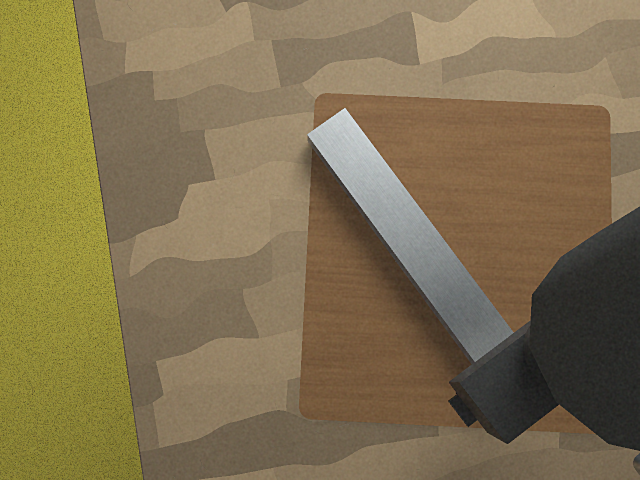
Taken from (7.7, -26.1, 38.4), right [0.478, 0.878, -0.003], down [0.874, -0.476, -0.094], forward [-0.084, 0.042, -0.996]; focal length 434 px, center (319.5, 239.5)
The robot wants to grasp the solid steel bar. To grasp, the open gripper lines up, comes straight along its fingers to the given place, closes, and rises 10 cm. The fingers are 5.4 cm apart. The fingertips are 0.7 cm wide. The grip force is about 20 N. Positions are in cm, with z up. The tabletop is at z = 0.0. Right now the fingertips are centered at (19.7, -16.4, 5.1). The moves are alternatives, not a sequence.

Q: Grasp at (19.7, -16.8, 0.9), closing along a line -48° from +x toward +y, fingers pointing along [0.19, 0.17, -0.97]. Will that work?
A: No.

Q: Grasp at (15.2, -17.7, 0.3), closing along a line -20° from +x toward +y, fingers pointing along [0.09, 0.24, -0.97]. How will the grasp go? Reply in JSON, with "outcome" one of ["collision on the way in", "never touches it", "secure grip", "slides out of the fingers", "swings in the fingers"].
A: {"outcome": "collision on the way in"}
